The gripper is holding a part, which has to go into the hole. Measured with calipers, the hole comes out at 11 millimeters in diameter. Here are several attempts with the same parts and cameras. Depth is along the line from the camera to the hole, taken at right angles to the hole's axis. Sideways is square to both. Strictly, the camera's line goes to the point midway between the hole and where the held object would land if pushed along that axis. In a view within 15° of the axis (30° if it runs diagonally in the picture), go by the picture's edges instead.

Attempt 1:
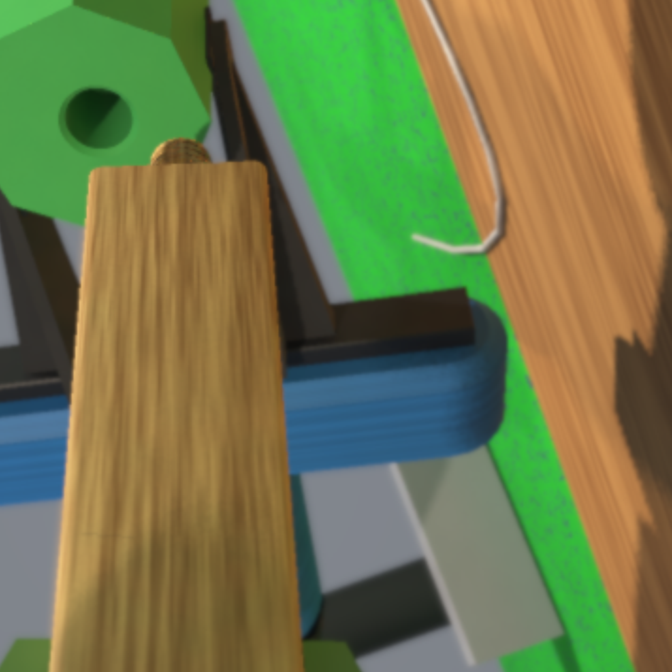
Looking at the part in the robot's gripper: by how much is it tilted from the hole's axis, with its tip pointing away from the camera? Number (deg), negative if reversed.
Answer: 0
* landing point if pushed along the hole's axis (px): (182, 123)
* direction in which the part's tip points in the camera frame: [-0.01, -0.73, 0.69]

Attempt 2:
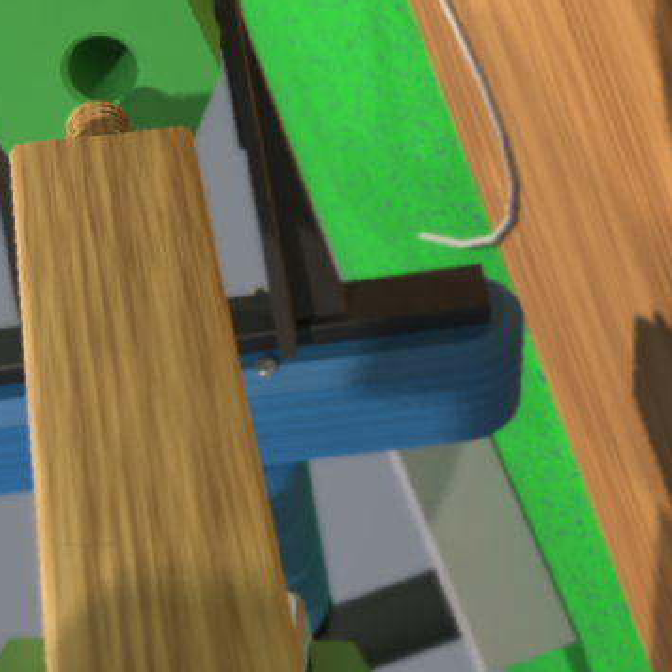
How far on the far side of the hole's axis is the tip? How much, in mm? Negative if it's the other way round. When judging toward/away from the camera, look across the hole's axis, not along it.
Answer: 3.2
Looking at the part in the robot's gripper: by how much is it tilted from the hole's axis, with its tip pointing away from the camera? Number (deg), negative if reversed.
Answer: -4
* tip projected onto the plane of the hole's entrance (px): (102, 91)
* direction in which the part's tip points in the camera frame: [-0.13, -0.77, 0.63]

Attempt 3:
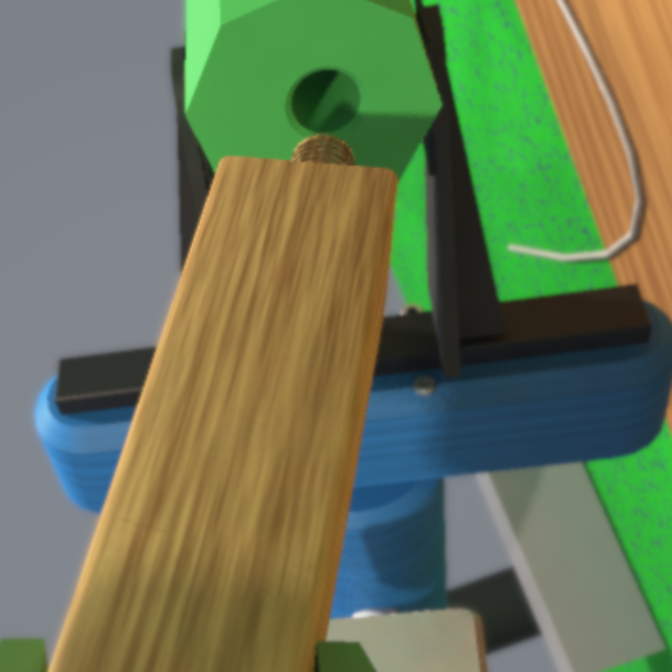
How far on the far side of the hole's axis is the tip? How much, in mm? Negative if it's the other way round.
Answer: 2.4
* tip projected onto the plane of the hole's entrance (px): (317, 120)
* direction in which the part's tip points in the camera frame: [0.21, -0.72, 0.66]

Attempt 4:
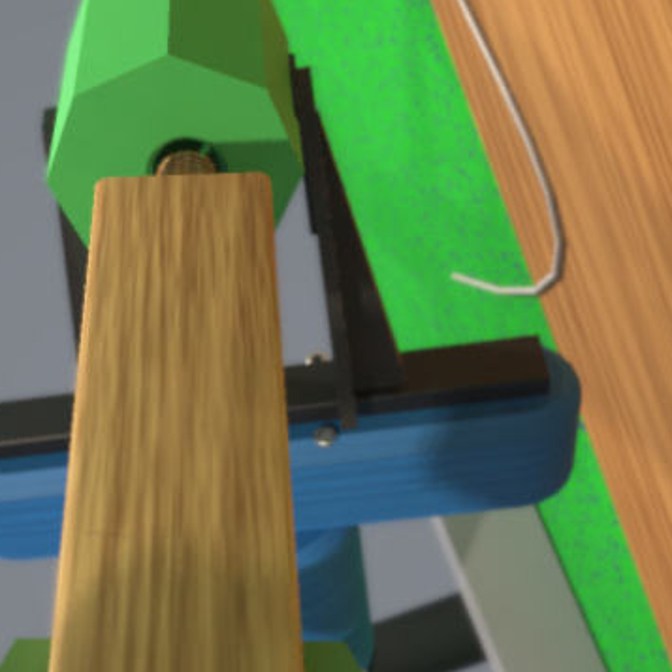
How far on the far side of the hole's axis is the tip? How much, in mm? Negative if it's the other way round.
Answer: 0.0
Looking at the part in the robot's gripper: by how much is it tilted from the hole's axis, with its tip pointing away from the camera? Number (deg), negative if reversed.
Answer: 0
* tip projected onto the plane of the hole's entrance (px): (187, 173)
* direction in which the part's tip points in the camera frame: [0.00, -0.71, 0.71]

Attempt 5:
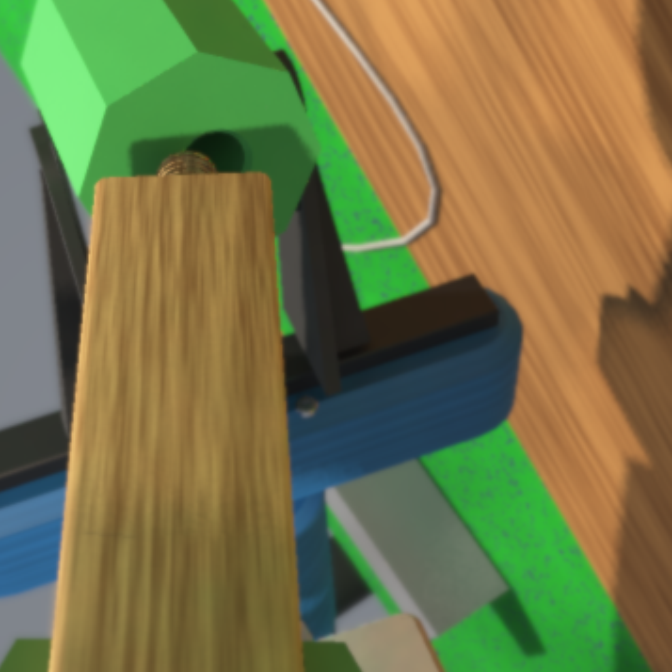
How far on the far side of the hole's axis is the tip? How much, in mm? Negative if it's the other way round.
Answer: -3.2
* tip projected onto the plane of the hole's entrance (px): (181, 167)
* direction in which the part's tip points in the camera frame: [0.00, -0.71, 0.71]

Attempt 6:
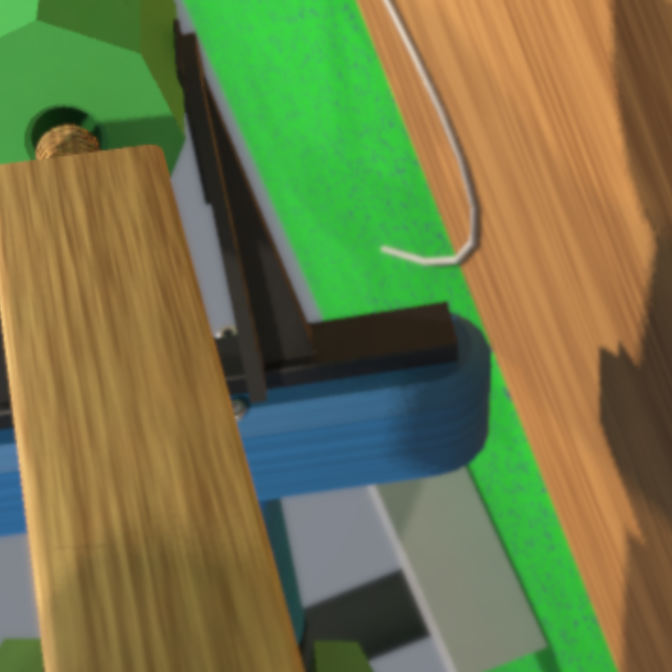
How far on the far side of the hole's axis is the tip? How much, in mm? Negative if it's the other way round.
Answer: -0.2
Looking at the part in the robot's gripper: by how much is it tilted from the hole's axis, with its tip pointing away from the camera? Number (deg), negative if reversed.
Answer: -1
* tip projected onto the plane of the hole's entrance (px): (68, 141)
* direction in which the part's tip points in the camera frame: [-0.18, -0.74, 0.65]

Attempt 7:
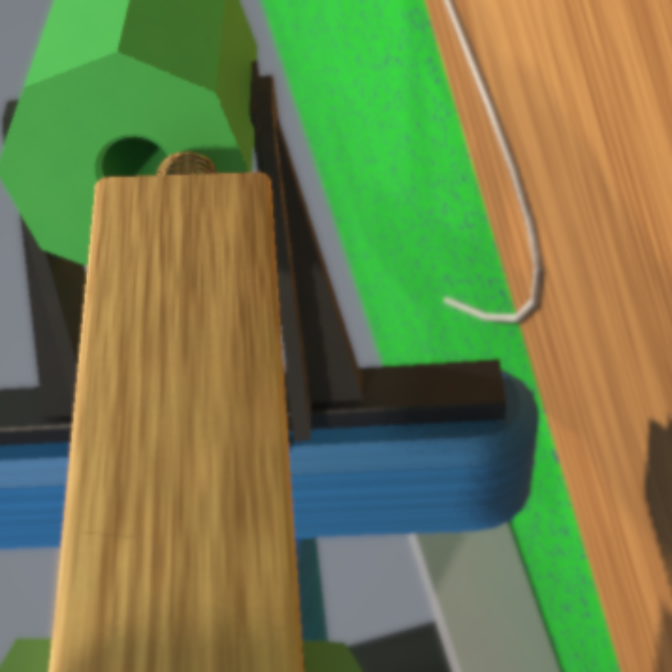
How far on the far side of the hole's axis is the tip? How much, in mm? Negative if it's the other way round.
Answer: -1.5
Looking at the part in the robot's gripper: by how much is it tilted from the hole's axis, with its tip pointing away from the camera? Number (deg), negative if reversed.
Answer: 0
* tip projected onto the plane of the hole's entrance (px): (187, 171)
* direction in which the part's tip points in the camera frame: [0.00, -0.71, 0.71]

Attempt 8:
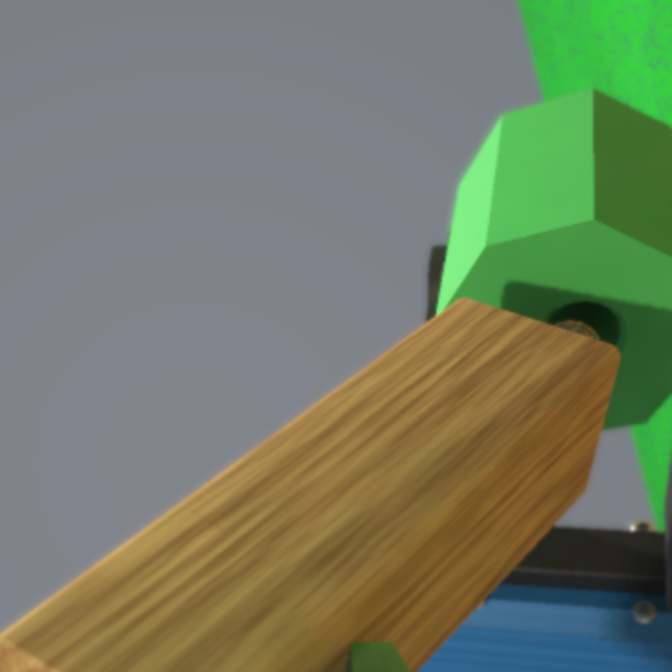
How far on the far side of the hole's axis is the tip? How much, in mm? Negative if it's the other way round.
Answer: 1.2
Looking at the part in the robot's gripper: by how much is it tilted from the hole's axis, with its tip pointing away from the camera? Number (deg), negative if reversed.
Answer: 12
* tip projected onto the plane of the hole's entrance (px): (574, 342)
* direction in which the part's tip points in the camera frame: [0.61, -0.42, 0.67]
